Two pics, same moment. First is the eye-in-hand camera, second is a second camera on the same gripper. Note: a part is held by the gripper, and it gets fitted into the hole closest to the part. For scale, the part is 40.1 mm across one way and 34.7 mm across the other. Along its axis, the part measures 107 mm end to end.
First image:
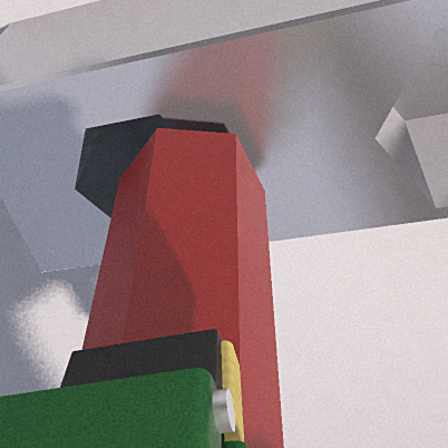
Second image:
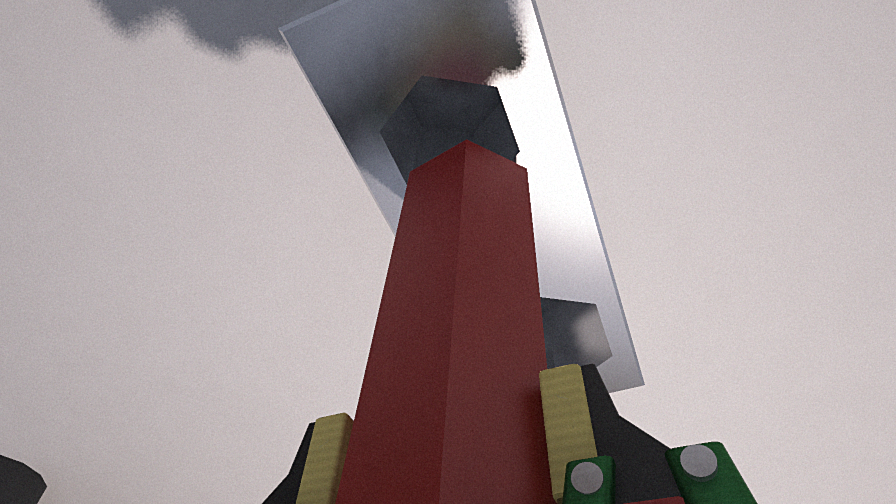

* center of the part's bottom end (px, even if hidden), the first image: [192, 182]
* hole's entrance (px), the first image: [142, 177]
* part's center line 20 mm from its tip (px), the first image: [188, 230]
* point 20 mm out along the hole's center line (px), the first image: [130, 219]
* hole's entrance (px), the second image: [450, 141]
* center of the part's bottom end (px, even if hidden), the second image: [469, 196]
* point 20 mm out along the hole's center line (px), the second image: [448, 173]
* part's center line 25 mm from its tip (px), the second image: [466, 247]
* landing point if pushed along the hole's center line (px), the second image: [469, 184]
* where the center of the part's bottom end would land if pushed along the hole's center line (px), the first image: [194, 168]
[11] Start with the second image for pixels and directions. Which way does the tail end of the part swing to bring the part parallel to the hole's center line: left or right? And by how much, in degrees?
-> 2° right
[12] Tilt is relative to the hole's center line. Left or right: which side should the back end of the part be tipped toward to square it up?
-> Right
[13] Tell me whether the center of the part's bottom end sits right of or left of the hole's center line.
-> right
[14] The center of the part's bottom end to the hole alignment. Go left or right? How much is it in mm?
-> 6.2 mm left
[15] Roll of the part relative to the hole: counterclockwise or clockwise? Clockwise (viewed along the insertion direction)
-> clockwise
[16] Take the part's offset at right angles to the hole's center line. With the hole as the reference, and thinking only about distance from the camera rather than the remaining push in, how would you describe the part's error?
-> Further from the camera than the target
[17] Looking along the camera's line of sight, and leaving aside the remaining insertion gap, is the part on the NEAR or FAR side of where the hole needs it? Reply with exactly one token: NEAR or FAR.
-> FAR
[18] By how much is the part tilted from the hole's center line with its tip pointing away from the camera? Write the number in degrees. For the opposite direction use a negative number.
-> -3
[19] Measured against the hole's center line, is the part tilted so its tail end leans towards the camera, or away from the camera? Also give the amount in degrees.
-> 3° away
